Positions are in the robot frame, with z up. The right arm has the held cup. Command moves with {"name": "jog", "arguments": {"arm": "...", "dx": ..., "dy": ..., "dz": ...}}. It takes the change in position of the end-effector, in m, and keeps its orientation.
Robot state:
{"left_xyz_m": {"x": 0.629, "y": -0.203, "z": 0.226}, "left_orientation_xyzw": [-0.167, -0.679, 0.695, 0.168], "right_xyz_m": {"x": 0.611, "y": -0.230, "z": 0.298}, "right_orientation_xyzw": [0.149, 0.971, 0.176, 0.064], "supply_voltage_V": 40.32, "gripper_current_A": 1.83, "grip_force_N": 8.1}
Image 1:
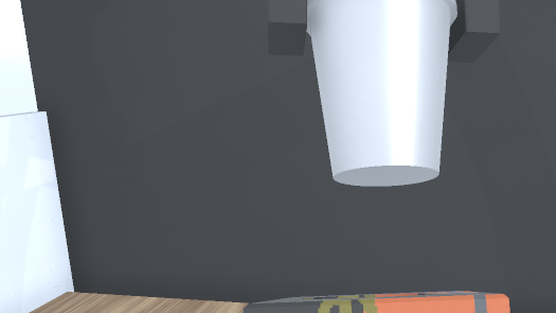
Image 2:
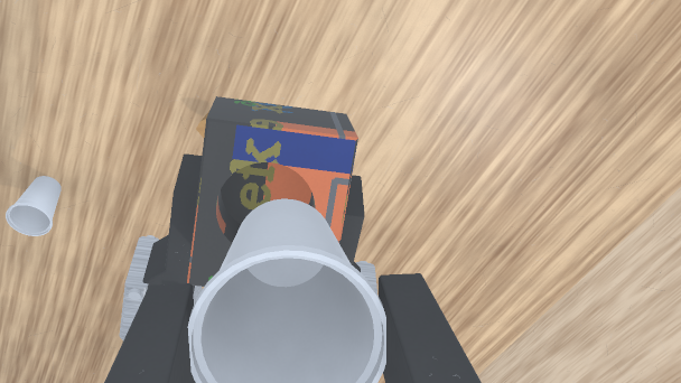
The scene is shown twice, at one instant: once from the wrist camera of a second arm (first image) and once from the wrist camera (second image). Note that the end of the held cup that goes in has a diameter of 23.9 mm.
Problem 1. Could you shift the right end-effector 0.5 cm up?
{"name": "jog", "arguments": {"arm": "right", "dx": 0.000, "dy": 0.000, "dz": 0.005}}
